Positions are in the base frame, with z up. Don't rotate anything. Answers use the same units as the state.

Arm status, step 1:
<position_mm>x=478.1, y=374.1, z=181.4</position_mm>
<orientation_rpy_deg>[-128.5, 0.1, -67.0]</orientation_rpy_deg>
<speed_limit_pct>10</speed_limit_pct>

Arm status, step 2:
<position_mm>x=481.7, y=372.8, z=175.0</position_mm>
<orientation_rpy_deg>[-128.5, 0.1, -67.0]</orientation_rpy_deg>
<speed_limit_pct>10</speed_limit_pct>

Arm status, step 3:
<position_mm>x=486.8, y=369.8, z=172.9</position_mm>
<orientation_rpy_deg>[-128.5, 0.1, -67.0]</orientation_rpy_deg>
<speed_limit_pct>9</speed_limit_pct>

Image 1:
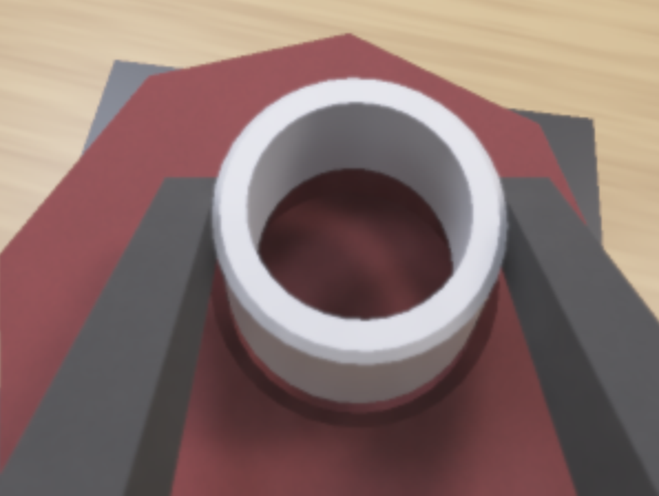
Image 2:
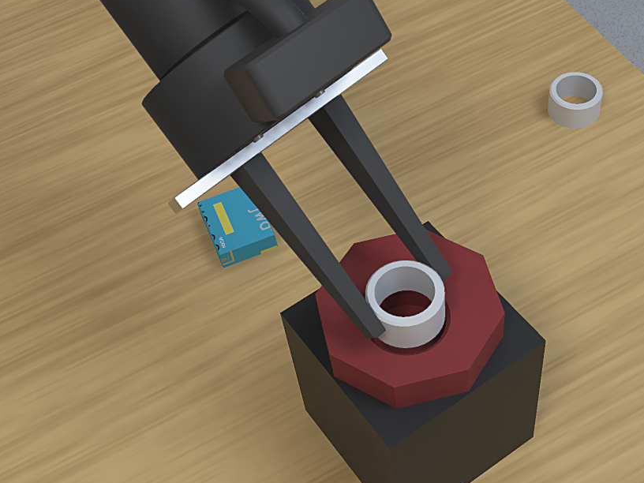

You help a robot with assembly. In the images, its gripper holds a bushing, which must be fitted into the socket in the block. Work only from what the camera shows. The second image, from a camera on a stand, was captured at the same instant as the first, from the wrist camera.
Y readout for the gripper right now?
369.8 mm
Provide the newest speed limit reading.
9%
